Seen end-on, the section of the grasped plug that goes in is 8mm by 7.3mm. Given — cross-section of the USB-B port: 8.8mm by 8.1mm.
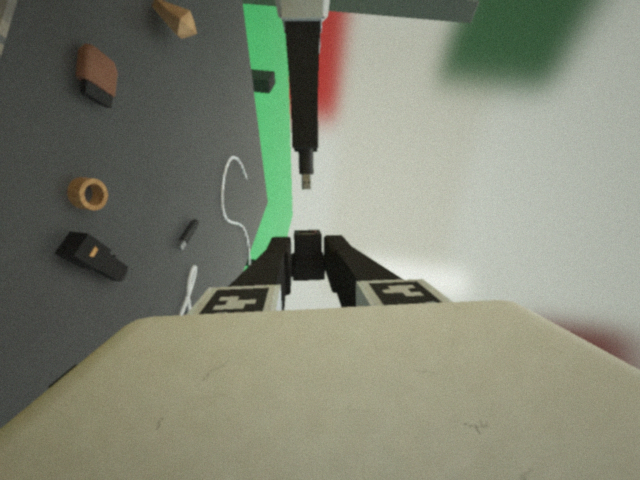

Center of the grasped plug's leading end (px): [306, 189]
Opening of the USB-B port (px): [307, 231]
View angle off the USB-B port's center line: 79.1 degrees
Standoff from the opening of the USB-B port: 19 mm
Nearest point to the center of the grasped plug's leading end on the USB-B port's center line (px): [306, 194]
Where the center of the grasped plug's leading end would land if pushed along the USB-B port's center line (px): [307, 213]
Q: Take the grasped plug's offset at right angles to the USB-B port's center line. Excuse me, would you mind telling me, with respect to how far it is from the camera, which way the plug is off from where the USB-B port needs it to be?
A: Too far from the camera
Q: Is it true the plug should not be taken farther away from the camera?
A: Yes
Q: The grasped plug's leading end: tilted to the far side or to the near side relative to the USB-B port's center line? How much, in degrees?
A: Far side, 0.2 degrees
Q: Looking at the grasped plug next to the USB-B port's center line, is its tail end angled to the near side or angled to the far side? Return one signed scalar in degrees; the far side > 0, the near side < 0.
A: -0.2
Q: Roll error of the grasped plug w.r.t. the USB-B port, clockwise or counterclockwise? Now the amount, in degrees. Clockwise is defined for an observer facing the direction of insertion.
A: Unclear from this view: somewhere between 41.0 degrees clockwise and 7.0 degrees counterclockwise. A closer look or another angle would help.
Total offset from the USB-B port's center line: 81 mm
